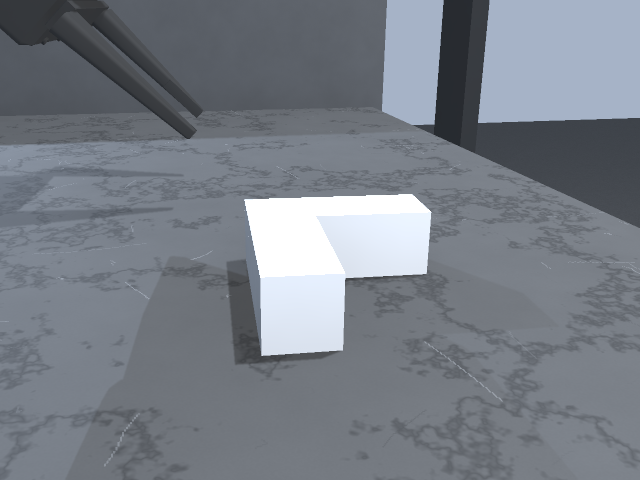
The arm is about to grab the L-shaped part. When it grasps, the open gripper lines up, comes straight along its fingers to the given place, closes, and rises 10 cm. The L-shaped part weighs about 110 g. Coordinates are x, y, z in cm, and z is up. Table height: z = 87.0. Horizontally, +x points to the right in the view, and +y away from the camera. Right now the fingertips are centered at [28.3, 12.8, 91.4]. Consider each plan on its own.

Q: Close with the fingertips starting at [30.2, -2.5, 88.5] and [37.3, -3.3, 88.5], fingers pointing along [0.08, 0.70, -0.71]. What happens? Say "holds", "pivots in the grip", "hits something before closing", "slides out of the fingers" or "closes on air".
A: holds

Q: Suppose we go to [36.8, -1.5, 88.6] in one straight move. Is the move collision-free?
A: No
